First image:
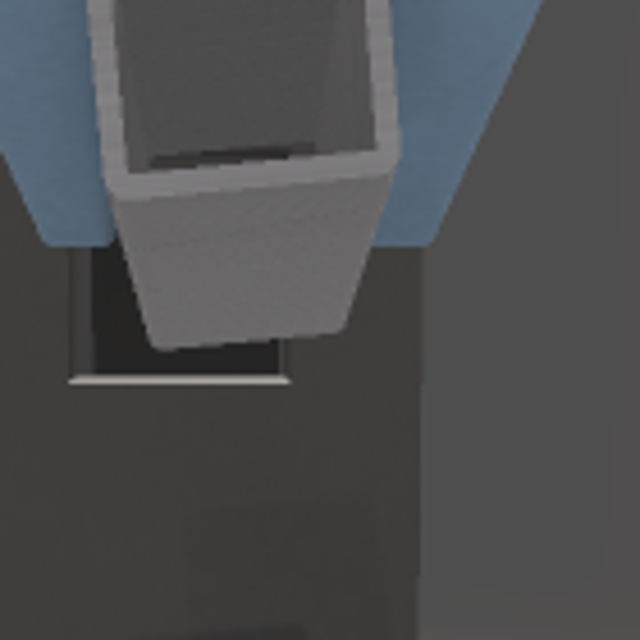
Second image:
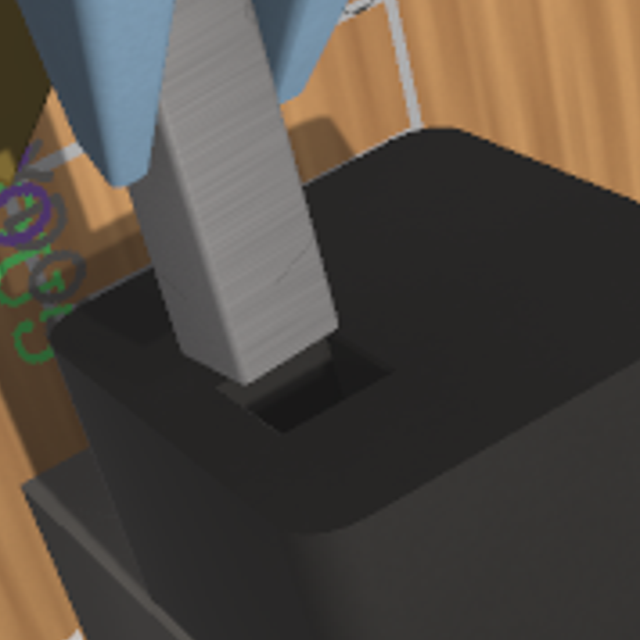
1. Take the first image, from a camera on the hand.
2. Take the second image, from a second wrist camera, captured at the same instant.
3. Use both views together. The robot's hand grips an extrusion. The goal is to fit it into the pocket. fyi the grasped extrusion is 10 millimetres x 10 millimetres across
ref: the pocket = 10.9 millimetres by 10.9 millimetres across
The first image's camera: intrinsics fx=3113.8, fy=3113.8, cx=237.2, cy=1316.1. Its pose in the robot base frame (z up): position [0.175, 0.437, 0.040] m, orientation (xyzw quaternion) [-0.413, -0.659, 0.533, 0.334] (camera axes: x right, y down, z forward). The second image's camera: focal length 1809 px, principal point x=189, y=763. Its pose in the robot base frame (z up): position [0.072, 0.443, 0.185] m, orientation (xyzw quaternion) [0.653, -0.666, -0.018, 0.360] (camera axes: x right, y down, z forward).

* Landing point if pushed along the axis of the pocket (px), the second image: x=277, y=399
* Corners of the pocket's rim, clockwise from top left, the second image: x=220, y=387, x=324, y=329, x=391, y=370, x=282, y=431
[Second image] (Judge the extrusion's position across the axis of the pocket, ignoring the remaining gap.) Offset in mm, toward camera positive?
1.8 mm
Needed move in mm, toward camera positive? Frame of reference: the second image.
-1.8 mm
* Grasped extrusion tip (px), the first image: x=239, y=237
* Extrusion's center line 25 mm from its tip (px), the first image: x=239, y=160
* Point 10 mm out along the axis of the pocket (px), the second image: x=274, y=275
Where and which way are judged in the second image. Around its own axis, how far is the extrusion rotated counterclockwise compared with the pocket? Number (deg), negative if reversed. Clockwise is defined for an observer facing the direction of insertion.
5
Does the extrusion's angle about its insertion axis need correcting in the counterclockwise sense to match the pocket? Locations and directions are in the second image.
No.
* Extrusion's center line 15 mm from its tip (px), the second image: x=208, y=171
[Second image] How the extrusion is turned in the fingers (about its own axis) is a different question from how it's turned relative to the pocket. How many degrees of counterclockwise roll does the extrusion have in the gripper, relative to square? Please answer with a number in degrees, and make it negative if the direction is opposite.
5
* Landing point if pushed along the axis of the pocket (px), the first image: x=239, y=252
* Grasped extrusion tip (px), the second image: x=259, y=338
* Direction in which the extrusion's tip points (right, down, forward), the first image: [0.00, -0.21, 0.98]
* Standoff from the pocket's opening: 0.0060 m
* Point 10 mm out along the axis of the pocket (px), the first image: x=175, y=242
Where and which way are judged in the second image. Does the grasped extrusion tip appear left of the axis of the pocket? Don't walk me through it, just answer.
Yes
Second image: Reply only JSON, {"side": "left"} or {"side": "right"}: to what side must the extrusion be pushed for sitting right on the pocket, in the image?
{"side": "right"}
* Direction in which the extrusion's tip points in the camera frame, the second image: [0.28, 0.71, 0.65]
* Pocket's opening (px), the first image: x=179, y=266
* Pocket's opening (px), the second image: x=304, y=379
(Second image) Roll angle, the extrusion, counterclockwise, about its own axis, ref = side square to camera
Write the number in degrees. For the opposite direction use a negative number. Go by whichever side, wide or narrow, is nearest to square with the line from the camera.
27
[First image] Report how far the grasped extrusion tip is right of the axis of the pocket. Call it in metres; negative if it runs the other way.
0.0031
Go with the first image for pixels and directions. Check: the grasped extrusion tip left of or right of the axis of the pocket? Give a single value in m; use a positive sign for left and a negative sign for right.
-0.0031
